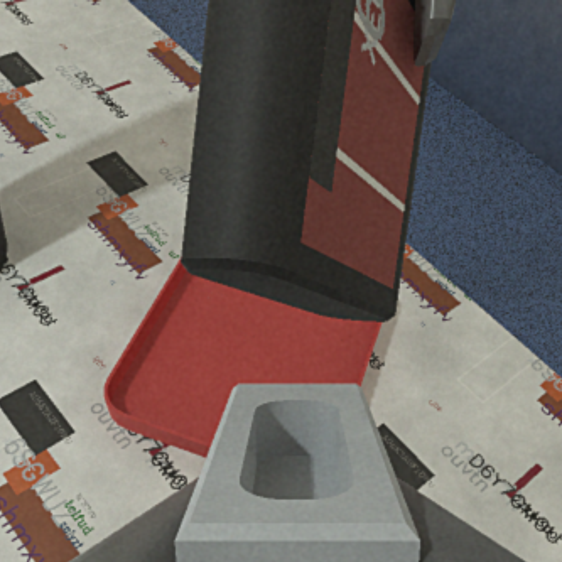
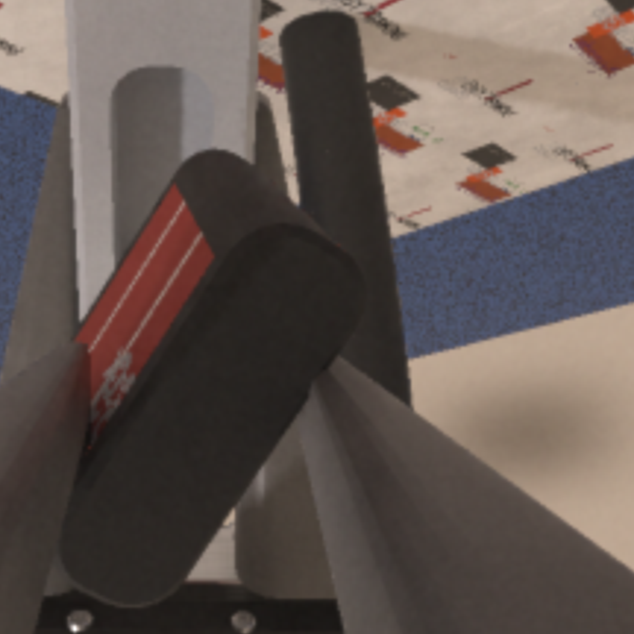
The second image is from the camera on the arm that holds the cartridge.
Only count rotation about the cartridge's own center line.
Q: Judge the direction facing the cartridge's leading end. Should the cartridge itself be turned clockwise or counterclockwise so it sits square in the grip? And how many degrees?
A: Clockwise, 31.7°
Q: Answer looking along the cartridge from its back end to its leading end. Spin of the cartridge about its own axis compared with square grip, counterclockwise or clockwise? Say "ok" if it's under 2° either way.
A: Clockwise
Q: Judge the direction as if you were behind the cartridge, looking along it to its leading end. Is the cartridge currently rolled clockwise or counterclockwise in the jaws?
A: Clockwise
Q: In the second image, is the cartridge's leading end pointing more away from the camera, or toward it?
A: Away
